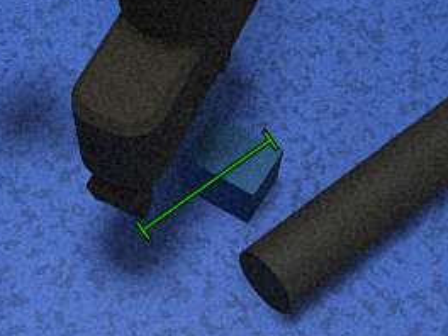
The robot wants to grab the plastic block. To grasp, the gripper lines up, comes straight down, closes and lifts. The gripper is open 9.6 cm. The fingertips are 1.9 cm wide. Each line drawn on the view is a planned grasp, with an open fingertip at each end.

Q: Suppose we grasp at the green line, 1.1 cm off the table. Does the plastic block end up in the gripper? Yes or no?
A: Yes
